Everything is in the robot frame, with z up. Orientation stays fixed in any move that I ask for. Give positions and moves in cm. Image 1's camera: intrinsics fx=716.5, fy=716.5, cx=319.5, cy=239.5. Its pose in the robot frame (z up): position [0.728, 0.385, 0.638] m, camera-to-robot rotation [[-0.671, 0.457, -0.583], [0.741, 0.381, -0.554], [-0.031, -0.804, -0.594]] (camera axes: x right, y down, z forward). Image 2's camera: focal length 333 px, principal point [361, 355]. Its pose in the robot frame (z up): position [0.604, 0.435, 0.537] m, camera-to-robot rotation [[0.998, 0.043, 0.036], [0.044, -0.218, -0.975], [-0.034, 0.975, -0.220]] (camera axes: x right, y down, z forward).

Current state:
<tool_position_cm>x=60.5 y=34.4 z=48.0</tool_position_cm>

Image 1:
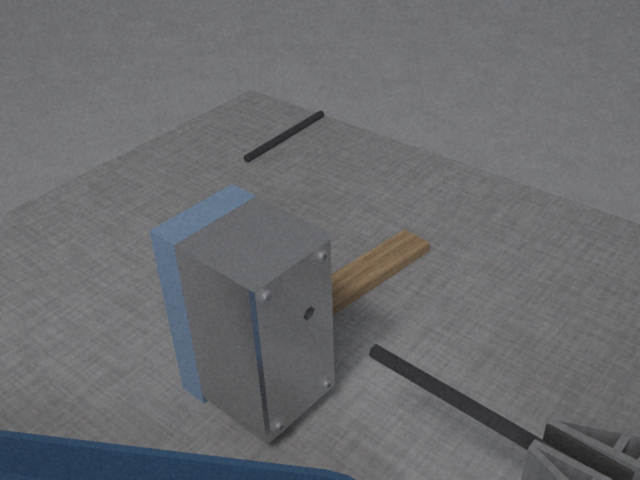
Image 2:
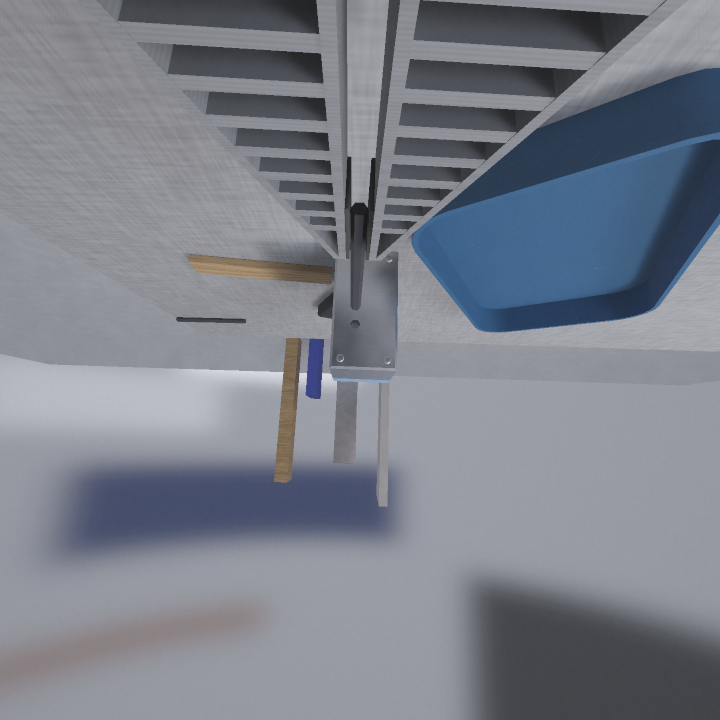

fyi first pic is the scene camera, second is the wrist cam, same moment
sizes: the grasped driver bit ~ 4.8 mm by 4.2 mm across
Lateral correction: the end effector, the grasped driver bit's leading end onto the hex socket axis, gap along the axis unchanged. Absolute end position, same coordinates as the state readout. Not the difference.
x=60.5 y=34.4 z=48.0

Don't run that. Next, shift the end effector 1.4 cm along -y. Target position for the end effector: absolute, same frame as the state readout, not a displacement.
x=60.5 y=33.0 z=48.0
